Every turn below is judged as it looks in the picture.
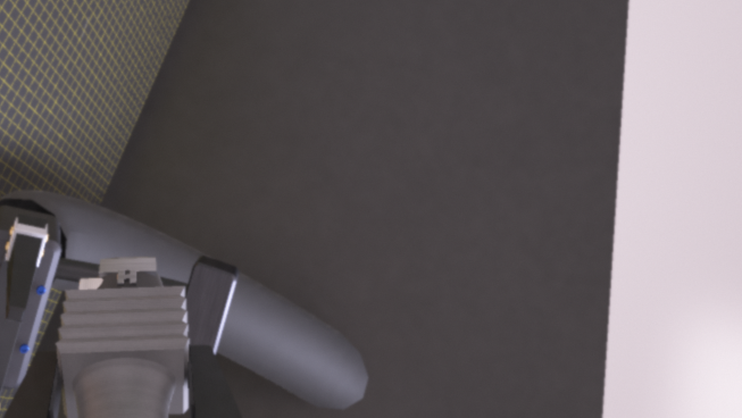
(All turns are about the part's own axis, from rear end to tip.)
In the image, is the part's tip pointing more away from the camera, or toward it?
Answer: away
